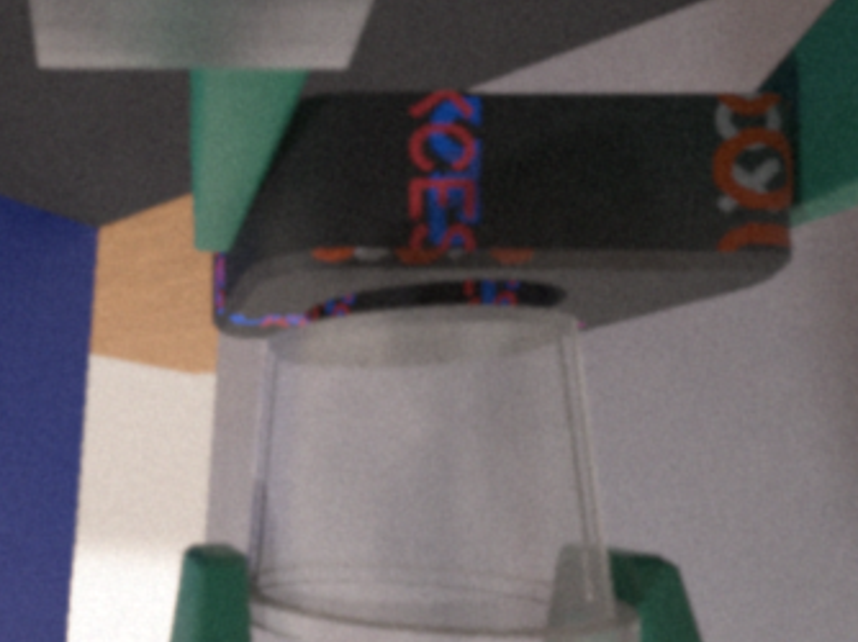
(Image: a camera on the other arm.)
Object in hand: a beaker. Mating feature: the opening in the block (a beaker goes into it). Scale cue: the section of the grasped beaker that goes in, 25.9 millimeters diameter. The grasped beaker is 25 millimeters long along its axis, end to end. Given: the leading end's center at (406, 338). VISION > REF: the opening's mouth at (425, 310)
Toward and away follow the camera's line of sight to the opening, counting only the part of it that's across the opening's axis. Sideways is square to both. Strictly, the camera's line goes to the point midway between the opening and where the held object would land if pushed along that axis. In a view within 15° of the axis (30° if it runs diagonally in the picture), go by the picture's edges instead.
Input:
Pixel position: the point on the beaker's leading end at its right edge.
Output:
(573, 327)
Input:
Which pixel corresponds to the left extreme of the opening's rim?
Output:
(304, 319)
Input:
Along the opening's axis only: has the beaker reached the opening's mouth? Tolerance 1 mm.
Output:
No
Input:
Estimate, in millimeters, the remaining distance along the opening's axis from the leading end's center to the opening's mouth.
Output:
7 mm
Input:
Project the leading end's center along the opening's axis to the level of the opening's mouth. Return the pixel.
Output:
(406, 268)
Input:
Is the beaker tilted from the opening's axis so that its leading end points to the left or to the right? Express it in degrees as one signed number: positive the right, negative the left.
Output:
-1
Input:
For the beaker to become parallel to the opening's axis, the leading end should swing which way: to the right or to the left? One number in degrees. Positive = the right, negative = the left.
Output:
1
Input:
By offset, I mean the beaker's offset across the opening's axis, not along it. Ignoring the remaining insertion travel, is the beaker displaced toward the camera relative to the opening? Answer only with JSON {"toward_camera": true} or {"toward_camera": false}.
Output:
{"toward_camera": true}
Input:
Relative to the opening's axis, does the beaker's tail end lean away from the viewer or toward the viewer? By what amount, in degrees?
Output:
0°
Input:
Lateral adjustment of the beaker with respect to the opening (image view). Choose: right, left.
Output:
Right
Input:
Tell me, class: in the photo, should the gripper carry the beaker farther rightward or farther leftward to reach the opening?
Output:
It should carry it farther rightward.
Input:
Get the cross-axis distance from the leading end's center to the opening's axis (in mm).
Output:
20 mm
